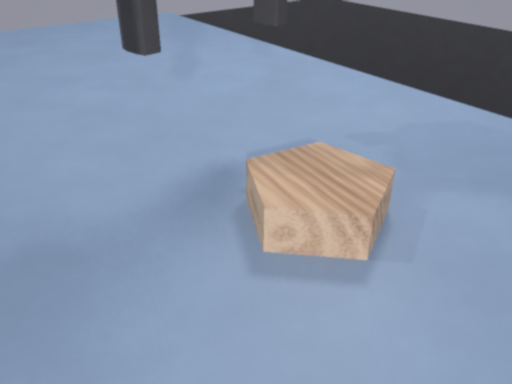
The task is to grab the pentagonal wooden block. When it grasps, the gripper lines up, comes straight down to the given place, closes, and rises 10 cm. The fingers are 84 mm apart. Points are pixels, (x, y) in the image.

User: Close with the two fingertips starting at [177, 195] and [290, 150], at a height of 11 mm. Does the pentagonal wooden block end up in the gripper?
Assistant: No.
